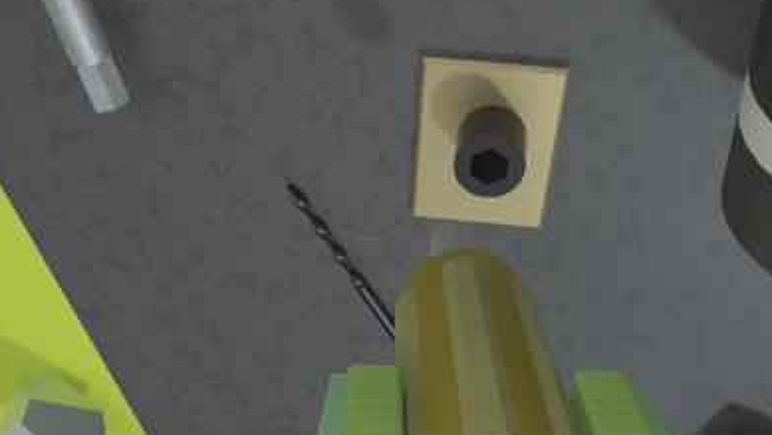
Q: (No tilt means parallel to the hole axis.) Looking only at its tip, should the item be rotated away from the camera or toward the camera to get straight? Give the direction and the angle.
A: Toward the camera, 19°

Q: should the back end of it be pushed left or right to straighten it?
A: left

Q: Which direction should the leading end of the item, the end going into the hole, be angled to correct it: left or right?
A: right

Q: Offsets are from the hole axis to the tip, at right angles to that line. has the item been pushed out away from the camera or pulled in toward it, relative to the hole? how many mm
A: pushed out away from the camera, 2.7 mm

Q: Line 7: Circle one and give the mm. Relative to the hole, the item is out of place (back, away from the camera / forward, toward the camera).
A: Back, away from the camera, 2.7 mm

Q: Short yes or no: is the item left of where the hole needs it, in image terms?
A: Yes

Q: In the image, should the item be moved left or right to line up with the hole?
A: Right

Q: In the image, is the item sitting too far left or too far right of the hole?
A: Left
